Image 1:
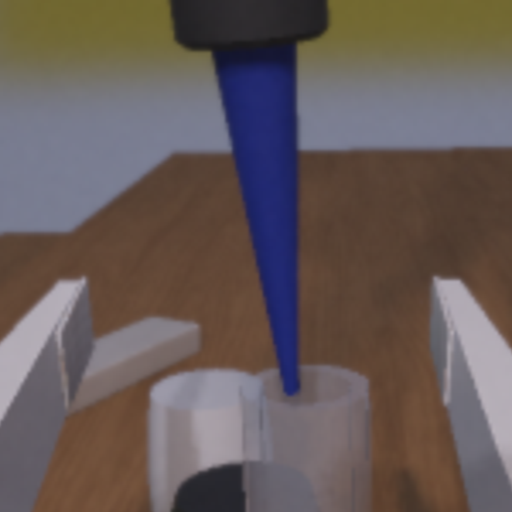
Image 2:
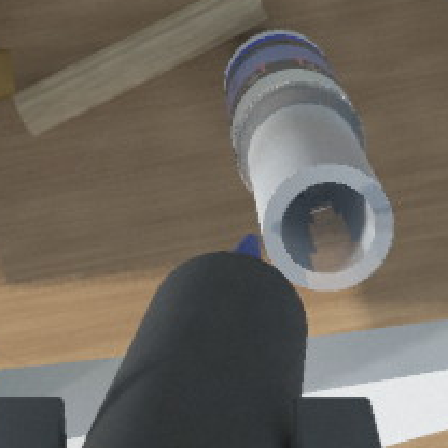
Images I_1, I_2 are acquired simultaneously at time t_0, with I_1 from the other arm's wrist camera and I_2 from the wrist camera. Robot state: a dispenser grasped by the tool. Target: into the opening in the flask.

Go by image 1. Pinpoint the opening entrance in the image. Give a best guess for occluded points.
[305, 386]
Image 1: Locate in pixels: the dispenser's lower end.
[291, 391]
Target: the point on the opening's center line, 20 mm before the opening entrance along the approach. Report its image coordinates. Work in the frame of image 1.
[301, 248]
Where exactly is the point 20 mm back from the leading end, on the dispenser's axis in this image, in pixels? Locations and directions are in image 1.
[275, 245]
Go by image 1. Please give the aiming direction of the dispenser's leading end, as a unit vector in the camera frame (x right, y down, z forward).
[0.08, 0.94, 0.33]
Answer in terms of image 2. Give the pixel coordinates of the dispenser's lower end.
[251, 240]
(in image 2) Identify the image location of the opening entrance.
[327, 228]
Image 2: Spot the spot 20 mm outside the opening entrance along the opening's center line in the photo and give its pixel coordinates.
[341, 268]
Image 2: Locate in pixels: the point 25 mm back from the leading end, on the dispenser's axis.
[239, 284]
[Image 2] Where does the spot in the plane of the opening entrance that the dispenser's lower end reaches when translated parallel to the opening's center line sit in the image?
[250, 234]
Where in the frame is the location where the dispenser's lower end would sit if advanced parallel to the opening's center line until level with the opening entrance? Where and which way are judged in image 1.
[292, 416]
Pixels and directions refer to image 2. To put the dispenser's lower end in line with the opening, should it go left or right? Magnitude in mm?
right, 11 mm
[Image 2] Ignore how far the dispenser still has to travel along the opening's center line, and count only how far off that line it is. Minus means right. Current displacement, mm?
11 mm
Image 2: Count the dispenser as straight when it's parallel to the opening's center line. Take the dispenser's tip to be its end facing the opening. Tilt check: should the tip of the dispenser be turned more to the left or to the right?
left
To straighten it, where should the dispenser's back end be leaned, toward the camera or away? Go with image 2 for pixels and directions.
It should be leaned away from the camera.
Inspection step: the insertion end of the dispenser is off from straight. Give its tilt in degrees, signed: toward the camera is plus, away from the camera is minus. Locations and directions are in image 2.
-4°
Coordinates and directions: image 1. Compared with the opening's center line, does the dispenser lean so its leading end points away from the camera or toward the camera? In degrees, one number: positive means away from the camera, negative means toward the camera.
+5
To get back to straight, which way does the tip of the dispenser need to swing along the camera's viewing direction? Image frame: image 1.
Toward the camera
